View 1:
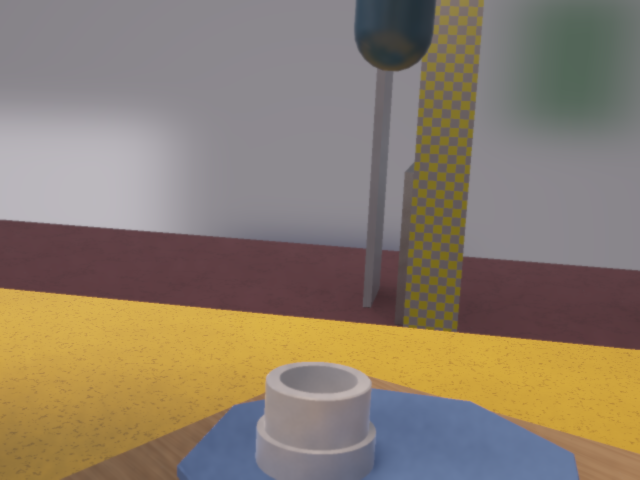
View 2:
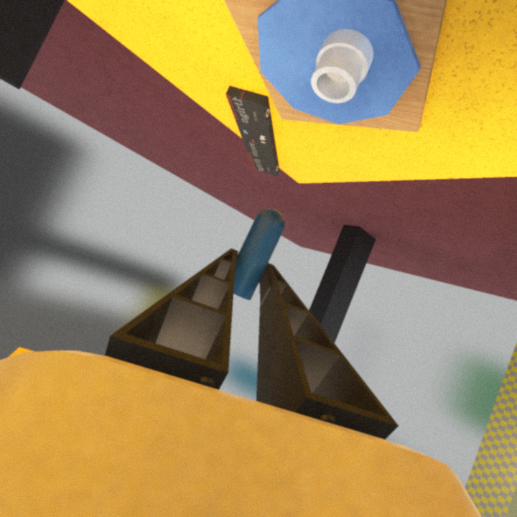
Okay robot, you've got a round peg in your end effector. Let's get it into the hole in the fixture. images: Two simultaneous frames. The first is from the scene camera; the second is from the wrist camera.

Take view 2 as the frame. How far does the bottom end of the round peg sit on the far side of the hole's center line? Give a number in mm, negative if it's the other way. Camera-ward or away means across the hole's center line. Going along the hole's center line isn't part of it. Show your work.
View 2: tip at (275, 210), hole at (332, 86)
View 1: tip at (390, 71), hole at (318, 378)
Let g be the gap along the axis, d the offset away from view 2's camera, and s the offset to the right in view 2
s ≈ -2.4 mm
In view 2 it looks 74.7 mm out along the axis: 0.79 g + 0.62 d = 74.7
In view 1 it looks 14.5 mm across the axis (right is positive): 0.88 d - 0.47 s = 14.5
Solving: g = 82.6 mm, d = 15.2 mm
=> 15.2
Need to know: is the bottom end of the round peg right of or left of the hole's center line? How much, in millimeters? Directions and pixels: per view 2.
2.4 mm left
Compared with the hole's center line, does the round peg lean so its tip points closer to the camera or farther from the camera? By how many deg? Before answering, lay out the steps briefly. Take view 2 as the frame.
If it were straight, the round peg would be seen about 77° from end-on
It's seen about 76° from end-on
Its rear end leans 77 - 76 = 1° closer to the camera, so its tip points farther from the camera
=> 1° farther
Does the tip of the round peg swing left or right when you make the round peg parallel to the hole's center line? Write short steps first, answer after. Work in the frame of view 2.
Tip at (275, 210)
50 mm back along its center line: (243, 278)
If it were straight, that would be at (246, 280)
The difference has a component of 3.1 px left
At about 1.53 px/mm, that's 3.1 / 1.53 = 2.0 mm
Its rear end leans asin(2.0 / 50) = 2° that way, so its tip points right
=> left
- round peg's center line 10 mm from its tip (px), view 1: (393, 31)
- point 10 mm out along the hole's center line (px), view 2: (326, 100)
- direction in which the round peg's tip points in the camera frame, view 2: [0.43, -0.90, 0.07]
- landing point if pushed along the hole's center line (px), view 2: (322, 100)
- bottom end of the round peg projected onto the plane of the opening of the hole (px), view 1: (371, 375)
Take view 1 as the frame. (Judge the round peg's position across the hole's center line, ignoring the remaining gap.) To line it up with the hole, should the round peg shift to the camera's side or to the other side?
the camera's side
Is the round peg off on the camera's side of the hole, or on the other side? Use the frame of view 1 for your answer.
the other side
